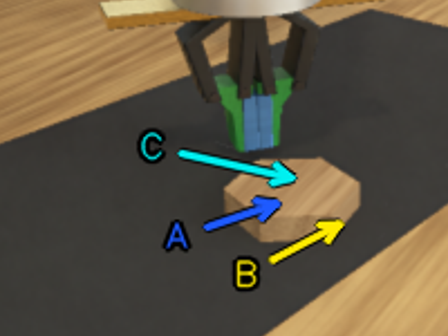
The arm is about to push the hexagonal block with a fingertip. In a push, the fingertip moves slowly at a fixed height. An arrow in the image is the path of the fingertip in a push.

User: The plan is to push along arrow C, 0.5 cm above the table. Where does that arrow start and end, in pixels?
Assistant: From [181, 153] to [291, 178]

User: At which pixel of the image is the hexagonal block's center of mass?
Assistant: [292, 197]

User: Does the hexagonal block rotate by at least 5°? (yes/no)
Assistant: yes
